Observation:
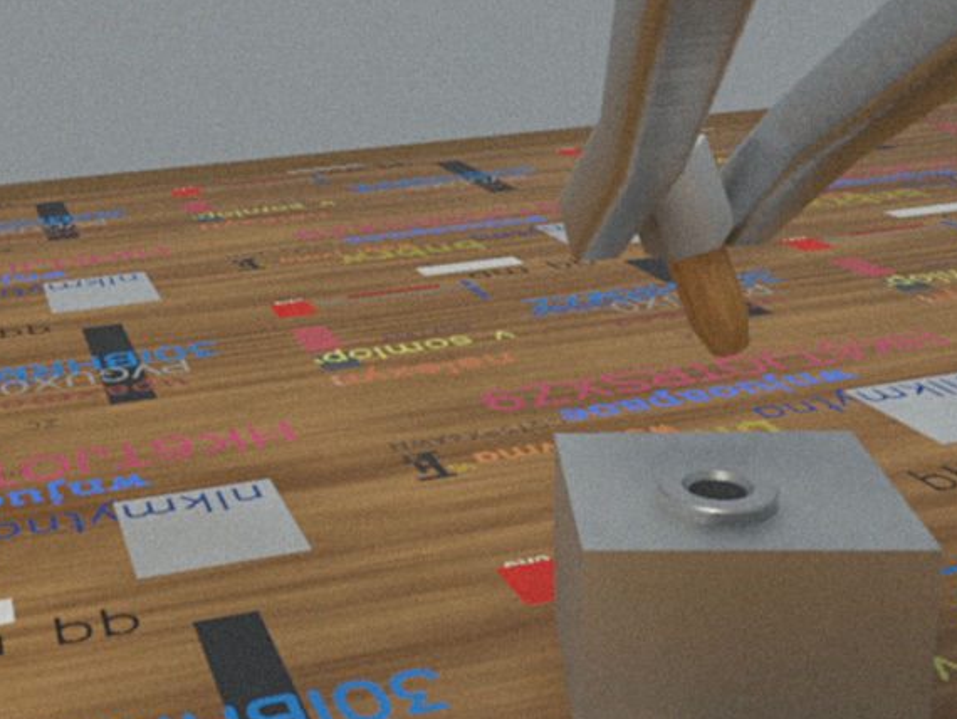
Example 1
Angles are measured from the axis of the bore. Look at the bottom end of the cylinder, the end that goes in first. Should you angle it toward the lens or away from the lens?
toward

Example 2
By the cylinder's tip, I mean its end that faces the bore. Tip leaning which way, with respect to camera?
Away from the camera.

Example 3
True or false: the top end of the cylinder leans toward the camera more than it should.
True

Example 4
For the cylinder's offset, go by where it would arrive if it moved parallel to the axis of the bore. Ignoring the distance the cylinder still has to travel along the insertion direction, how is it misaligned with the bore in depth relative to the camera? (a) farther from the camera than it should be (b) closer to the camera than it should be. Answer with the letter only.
b

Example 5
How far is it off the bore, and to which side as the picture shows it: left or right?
1 mm to the right

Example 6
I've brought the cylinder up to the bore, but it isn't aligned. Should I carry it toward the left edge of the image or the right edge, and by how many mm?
The left edge, 1 mm

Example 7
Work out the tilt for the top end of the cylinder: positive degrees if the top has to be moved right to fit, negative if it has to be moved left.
+18°
